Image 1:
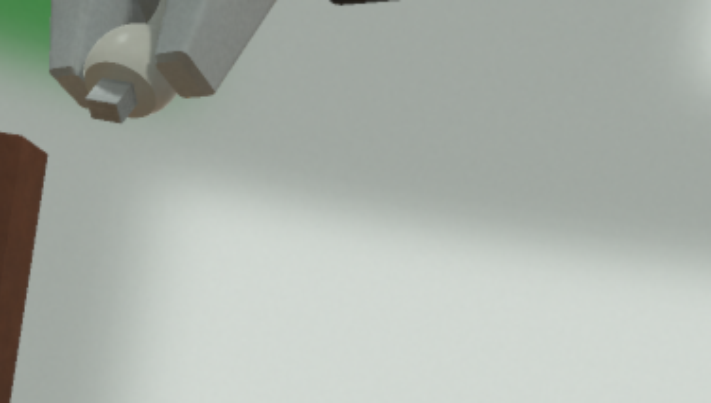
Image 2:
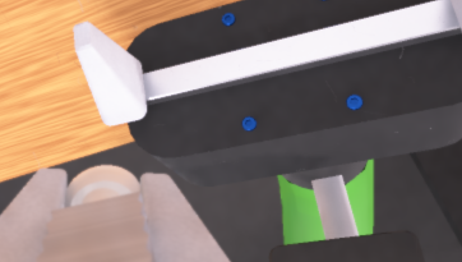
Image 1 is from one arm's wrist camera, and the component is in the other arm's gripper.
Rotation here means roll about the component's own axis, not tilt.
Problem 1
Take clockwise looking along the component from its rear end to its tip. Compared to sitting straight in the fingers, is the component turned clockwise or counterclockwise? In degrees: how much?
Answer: 16° counterclockwise
